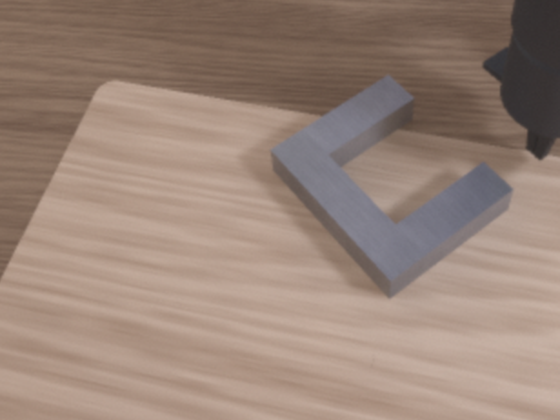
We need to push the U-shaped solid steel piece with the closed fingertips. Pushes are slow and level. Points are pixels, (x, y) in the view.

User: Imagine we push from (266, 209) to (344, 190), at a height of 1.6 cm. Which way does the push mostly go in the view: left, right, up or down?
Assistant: right

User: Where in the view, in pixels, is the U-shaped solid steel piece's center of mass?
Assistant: (378, 186)

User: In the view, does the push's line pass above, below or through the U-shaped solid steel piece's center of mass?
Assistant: Through it

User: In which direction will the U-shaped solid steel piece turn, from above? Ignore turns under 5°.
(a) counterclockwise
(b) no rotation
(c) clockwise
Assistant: b
